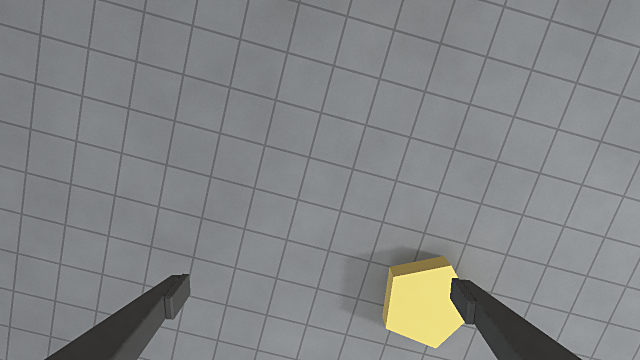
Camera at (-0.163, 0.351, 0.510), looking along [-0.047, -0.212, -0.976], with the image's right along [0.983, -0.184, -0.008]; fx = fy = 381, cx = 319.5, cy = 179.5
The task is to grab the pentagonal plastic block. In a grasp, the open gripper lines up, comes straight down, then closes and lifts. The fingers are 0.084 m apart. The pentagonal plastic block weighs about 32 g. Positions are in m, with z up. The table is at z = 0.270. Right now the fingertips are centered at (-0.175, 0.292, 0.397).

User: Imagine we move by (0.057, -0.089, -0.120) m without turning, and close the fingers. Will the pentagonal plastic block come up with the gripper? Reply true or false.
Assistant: true
